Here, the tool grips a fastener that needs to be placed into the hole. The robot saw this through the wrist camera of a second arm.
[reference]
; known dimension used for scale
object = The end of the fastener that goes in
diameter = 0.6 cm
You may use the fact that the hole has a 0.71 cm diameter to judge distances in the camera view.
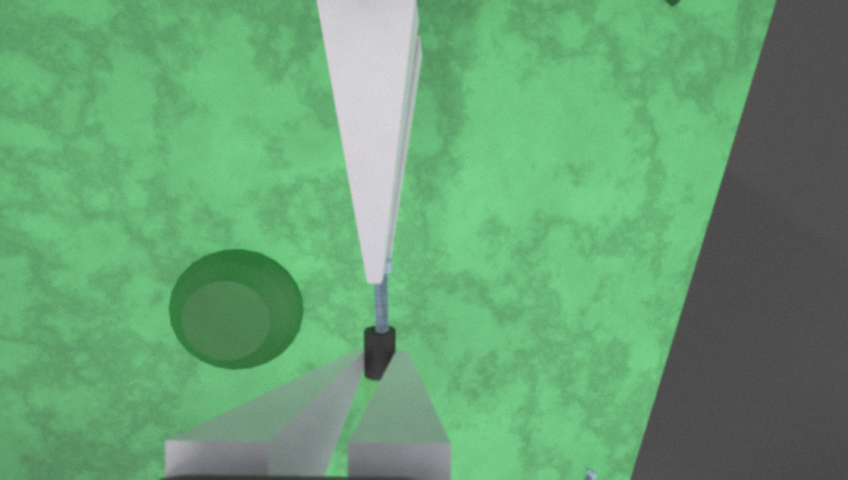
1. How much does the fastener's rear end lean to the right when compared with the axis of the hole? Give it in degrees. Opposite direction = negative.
-1.2
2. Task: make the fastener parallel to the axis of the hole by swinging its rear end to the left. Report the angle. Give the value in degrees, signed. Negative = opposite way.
-1.2
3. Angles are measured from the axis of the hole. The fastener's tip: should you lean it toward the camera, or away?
toward
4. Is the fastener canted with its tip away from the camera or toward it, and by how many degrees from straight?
Tip away from the camera, 10.8°
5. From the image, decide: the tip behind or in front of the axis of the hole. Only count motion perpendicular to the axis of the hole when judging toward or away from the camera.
In front
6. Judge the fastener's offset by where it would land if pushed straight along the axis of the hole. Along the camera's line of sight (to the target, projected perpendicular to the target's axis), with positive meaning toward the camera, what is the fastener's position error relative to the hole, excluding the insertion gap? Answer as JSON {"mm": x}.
{"mm": 2.8}
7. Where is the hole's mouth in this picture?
(380, 329)
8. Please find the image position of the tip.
(382, 329)
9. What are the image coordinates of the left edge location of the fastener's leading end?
(375, 329)
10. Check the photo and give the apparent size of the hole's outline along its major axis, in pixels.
16 px
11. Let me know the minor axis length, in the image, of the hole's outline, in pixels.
5 px
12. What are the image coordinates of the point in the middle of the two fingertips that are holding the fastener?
(378, 280)
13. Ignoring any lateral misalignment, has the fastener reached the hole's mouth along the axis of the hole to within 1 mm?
Yes
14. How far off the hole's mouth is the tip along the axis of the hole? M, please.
0.0007 m
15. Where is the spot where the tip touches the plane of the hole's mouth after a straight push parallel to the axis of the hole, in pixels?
(382, 331)
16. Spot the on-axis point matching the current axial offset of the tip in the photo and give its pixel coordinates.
(380, 327)
